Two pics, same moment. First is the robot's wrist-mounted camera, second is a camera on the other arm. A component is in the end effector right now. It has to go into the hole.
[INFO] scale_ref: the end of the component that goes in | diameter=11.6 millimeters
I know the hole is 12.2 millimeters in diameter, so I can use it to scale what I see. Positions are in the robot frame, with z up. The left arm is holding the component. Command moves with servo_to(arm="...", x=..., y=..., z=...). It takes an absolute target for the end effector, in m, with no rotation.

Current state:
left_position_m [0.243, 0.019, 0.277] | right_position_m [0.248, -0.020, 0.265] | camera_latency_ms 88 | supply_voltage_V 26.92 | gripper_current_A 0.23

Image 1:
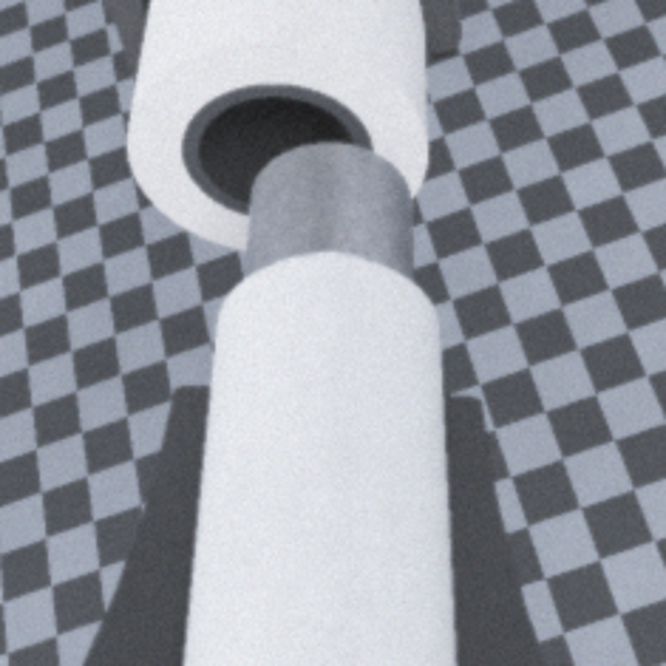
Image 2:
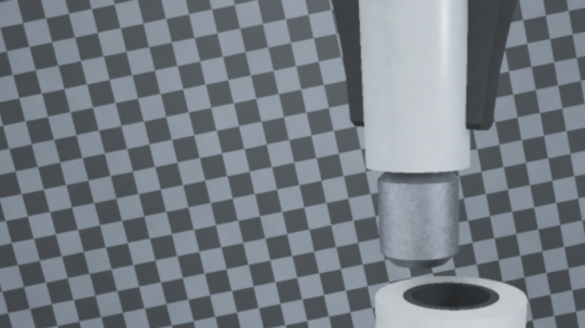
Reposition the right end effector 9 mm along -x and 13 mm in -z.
servo_to(arm="right", x=0.239, y=-0.020, z=0.252)
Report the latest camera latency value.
88 ms
